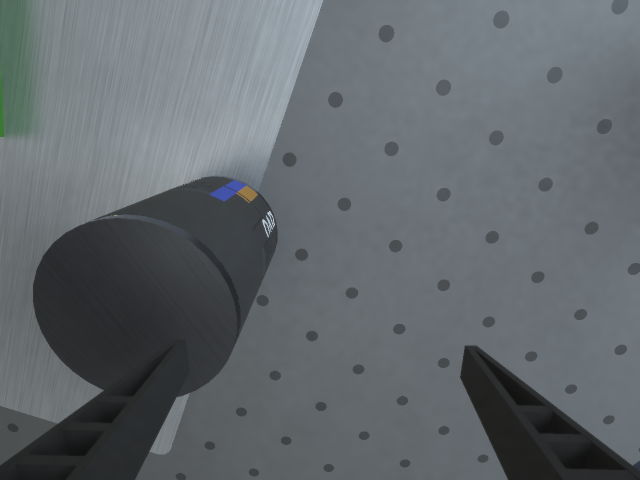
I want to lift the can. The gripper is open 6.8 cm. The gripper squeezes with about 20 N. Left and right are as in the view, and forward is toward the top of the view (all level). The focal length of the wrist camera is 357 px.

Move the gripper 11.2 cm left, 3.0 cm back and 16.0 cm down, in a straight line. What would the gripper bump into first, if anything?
The can
